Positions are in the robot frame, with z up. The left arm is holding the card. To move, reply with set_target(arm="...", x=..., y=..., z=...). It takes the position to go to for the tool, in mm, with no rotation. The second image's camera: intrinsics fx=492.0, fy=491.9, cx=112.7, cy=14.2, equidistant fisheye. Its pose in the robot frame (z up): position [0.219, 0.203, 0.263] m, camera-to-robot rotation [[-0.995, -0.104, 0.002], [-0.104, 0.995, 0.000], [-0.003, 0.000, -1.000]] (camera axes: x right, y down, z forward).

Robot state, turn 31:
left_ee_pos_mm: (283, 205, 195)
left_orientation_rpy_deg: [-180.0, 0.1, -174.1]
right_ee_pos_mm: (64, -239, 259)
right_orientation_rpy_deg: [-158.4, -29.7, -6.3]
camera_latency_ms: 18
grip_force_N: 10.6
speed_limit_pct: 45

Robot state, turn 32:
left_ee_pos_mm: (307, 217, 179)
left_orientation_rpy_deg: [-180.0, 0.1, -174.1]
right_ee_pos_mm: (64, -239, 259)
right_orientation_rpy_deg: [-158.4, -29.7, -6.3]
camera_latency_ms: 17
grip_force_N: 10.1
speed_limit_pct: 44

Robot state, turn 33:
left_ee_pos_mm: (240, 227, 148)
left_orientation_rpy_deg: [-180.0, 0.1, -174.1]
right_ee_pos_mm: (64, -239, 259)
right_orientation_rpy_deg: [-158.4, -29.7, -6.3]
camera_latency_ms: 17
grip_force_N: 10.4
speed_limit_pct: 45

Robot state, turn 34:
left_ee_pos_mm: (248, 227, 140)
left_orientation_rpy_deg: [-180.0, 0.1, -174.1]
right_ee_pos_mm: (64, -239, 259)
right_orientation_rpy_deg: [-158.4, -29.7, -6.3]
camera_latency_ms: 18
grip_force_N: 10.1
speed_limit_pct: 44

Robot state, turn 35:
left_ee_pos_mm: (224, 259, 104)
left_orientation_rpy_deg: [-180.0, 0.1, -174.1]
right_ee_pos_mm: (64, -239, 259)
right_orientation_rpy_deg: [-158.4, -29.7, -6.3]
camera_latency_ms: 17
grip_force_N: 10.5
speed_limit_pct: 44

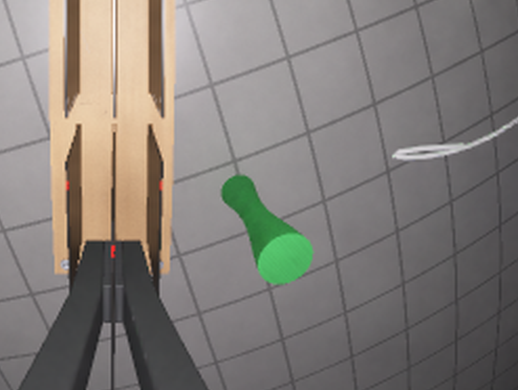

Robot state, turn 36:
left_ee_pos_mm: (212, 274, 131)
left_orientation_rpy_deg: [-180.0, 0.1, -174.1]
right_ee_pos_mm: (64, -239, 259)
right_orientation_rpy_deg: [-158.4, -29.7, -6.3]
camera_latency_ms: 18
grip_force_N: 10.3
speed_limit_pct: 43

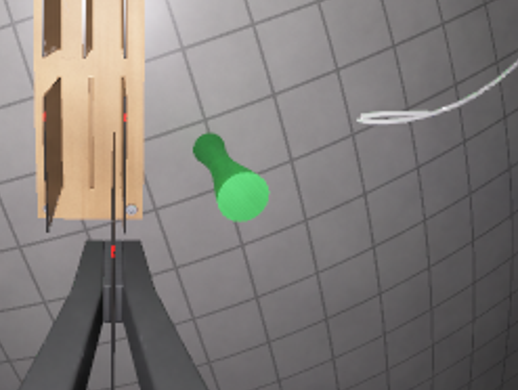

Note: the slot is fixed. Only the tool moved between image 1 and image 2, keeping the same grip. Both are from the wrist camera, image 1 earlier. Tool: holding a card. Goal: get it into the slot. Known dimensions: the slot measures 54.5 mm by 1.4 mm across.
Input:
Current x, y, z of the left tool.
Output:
(212, 274, 131)

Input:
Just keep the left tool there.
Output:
set_target(arm="left", x=212, y=274, z=131)

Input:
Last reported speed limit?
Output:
43%
